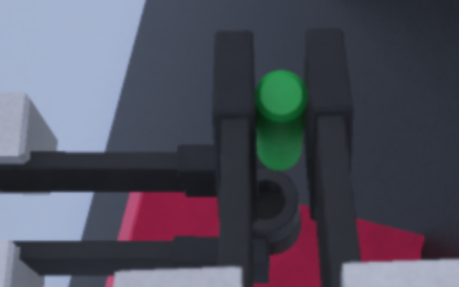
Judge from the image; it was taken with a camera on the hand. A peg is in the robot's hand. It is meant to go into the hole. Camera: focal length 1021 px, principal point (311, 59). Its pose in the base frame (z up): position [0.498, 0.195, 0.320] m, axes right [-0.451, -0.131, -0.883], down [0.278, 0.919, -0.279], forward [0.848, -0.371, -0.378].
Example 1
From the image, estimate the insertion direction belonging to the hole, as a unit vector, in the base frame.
[0.88, 0.00, -0.47]
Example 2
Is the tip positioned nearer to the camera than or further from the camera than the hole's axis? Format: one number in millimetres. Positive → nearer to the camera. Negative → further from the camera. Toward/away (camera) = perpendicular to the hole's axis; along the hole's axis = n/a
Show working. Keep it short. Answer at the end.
Tip at (279, 149), hole at (265, 199)
Gap along the axis ≈ 24.1 mm
Pushed straight in, it lands at (284, 184)
Its miss has a component of 10.8 px further from the camera
Scale that way ≈ 4.76 px/mm
Offset = 10.8 / 4.76 = 2.3 mm
=> -2.3
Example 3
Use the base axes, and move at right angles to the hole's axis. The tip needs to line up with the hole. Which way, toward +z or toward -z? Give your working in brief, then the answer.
Move to the right ≈ -4.4 mm, along [-0.44, -0.33, -0.83]
Move further from the camera ≈ -2.3 mm, along [0.15, -0.95, 0.29]
z: -4.4 × -0.83 + -2.3 × 0.29 = 3.0 mm
=> +z
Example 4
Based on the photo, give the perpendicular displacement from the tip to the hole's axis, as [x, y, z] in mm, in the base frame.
[1.6, 3.6, 3.0]
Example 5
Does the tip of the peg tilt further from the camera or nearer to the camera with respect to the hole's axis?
further
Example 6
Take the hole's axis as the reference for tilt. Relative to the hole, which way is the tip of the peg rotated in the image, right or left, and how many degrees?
Left, 2 degrees
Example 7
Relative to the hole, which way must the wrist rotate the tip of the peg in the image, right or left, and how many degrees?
Right, 2 degrees
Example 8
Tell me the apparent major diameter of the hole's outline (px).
41
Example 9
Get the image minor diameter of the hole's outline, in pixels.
40
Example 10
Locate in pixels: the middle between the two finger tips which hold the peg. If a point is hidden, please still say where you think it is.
(279, 85)
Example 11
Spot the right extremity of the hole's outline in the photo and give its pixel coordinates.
(285, 195)
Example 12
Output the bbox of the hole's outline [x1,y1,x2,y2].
[245, 179, 285, 219]
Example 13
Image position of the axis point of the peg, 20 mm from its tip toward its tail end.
(280, 122)
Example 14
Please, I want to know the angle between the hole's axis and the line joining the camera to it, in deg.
15
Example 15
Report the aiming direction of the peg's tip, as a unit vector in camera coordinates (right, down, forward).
[-0.04, 0.31, 0.95]
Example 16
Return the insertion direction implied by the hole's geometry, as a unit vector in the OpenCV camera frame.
[0.02, 0.38, 0.93]
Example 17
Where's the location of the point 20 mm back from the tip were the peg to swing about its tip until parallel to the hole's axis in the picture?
(273, 114)
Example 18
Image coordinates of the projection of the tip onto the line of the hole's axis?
(257, 166)
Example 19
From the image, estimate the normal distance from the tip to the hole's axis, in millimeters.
5.0
